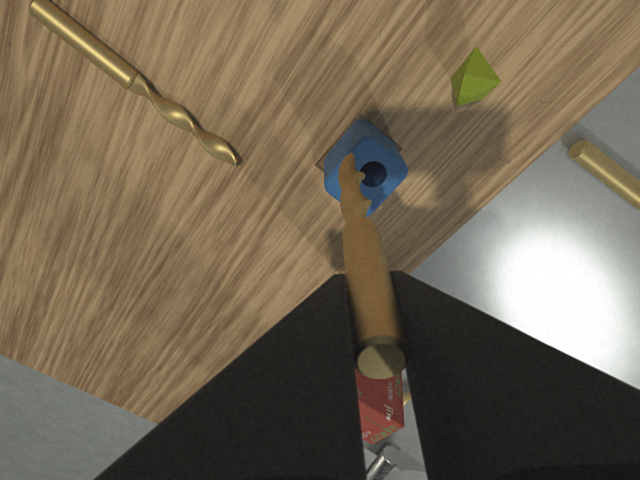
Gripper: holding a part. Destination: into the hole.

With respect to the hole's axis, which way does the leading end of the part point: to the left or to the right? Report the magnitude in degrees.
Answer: 0°
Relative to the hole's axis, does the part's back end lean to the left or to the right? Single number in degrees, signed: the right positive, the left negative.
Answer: 0
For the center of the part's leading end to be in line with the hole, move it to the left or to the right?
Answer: Right
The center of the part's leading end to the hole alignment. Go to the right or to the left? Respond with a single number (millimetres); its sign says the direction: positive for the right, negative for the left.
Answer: +9
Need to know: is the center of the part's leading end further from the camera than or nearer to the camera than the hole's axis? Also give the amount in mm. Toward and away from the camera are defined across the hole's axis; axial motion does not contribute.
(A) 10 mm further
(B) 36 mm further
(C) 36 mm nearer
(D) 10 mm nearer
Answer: D
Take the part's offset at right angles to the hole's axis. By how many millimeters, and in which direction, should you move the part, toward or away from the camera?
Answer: 10 mm away from the camera
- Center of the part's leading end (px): [349, 165]
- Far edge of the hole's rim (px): [375, 187]
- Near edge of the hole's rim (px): [370, 161]
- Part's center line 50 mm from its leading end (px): [357, 215]
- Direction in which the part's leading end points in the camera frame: [0.01, -0.46, 0.89]
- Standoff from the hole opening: 11 mm
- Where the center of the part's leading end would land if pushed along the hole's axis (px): [348, 157]
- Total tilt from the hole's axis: 0°
